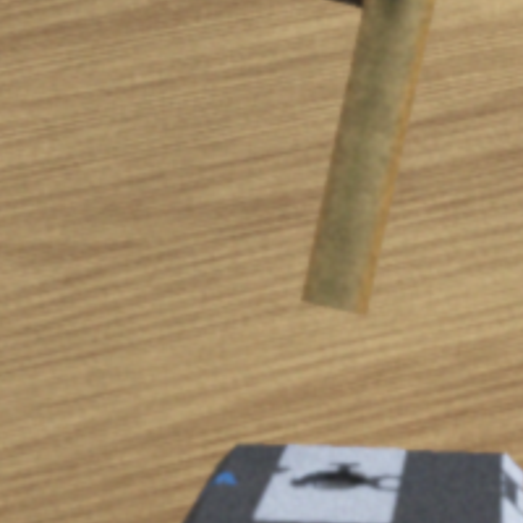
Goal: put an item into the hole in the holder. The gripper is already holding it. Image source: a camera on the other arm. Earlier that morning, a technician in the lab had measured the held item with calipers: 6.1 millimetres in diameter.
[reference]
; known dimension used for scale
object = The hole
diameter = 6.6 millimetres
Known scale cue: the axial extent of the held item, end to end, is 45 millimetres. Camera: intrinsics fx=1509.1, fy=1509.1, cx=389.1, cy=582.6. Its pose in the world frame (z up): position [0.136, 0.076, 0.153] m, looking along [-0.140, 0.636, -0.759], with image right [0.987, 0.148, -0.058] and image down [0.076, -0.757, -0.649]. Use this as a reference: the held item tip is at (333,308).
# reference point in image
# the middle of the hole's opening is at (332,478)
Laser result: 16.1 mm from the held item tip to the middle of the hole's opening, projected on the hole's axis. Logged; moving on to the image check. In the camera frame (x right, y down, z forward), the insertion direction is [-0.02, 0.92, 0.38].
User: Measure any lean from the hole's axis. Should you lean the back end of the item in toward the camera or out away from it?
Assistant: toward

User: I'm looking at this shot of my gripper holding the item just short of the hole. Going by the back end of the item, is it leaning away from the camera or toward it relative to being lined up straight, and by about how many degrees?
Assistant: Away from the camera, 12°

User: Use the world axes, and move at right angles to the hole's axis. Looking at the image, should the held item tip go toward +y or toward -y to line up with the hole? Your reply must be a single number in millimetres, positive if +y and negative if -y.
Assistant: 0

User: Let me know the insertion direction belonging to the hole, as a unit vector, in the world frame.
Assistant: [0.00, -0.46, -0.89]

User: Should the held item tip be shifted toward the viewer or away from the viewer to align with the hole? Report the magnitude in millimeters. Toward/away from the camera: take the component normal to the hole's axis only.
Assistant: 0 mm

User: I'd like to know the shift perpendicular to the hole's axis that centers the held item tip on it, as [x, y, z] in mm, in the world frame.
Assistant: [0.0, 0.0, 0.0]

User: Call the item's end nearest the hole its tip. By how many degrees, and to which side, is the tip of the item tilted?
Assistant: 12° to the left

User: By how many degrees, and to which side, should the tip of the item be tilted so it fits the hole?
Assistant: 12° to the right

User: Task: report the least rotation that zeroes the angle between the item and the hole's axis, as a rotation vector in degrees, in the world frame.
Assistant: [14, -9, 4]

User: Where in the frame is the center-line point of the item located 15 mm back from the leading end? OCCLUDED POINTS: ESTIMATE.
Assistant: (369,140)

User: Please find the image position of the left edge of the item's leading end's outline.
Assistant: (300,300)

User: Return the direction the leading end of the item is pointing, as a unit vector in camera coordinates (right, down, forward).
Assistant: [-0.22, 0.96, 0.16]

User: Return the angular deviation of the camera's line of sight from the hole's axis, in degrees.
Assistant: 72

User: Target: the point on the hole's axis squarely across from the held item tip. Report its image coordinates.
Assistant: (333,308)

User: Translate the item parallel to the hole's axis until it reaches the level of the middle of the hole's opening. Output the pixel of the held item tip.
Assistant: (332,478)
